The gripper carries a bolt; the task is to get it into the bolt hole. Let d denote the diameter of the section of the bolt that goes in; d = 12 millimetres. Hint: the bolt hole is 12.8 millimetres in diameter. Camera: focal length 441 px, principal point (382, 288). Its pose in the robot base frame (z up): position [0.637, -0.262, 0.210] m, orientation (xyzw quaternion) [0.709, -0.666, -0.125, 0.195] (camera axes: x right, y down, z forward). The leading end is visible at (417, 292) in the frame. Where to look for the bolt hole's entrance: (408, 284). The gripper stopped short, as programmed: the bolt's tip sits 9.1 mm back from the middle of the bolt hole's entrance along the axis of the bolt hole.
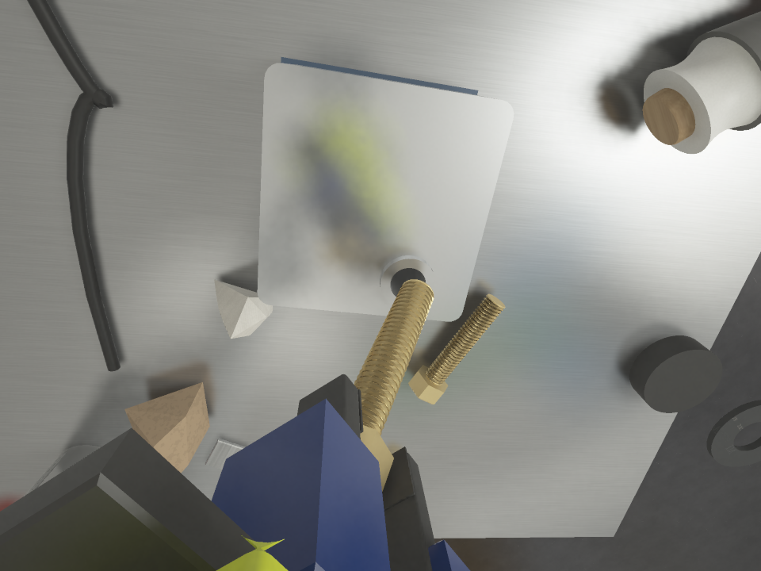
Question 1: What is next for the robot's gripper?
Swing the bolt's back end 27° right and 7° closer to the camera, pivoting on its leading end. Move the bolt 2.3 mm left and 0.7 mm farther from the camera. Then slide it straight in.
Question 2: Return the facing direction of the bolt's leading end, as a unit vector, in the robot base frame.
[0.27, -0.38, -0.88]
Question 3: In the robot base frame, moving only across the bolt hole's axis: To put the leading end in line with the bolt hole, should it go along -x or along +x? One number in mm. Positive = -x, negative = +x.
1.5
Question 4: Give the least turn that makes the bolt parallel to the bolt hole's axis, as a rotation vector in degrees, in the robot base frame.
[23, 16, 0]
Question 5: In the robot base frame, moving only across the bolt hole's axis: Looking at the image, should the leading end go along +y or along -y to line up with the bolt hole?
+y
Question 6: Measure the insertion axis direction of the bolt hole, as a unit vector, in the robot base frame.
[0.00, 0.00, -1.00]
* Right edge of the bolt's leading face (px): (433, 291)
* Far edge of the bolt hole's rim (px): (412, 299)
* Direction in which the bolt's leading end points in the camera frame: [0.33, -0.62, 0.71]
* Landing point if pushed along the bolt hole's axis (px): (413, 280)
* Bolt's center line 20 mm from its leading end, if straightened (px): (427, 322)
